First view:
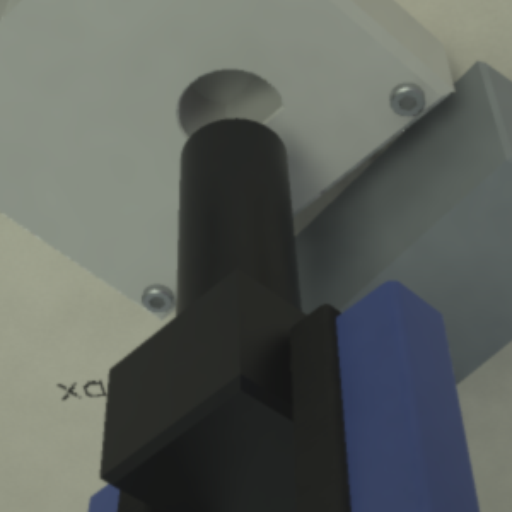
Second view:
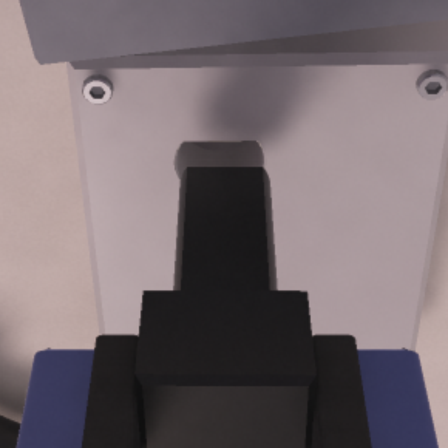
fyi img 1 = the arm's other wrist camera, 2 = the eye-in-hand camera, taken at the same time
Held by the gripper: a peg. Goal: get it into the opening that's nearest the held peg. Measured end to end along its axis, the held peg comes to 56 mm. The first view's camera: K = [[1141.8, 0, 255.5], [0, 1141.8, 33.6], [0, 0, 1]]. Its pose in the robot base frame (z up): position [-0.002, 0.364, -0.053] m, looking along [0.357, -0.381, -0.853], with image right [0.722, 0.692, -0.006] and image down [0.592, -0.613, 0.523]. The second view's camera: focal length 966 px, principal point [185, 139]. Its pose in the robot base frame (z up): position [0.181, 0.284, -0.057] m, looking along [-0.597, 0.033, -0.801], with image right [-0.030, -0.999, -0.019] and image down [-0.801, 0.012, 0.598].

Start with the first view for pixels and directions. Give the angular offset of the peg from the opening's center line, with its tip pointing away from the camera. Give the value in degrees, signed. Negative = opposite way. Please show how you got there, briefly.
Tip at [234, 161]
50 mm back along its center line: [243, 435]
If it were straight, that would be at [224, 428]
The difference has a component of 6.8 px away from the camera
At about 5.8 px/mm, that's 6.8 / 5.8 = 1.2 mm
Its rear end leans asin(1.2 / 50) = 1° that way, so its tip points towards the camera
Answer: -1

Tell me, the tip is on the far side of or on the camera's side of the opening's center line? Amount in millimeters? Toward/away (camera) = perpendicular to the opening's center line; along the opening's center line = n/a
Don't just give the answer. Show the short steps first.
The first view: tip at [234, 161], opening at [230, 114]
The second view: tip at [225, 187], opening at [220, 162]
Let g be the gap along the axis, d the offset away from the first view's camera, and s the offset to the right in the first view
s ≈ 0.8 mm
In the first view it looks 7.0 mm out along the axis: 0.58 g + 0.81 d = 7.0
In the second view it looks 4.5 mm out along the axis: 0.62 g - 0.52 d - 0.59 s = 4.5
Solving: g = 9.5 mm, d = 1.8 mm
Answer: Far side, 1.8 mm
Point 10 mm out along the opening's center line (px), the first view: [229, 153]
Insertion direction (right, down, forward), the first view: [0.01, -0.52, 0.85]
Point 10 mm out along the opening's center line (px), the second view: [220, 196]
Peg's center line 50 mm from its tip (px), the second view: [225, 406]
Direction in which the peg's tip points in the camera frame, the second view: [0.03, -0.56, 0.83]
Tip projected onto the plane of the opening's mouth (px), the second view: [224, 155]
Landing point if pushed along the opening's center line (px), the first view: [235, 124]
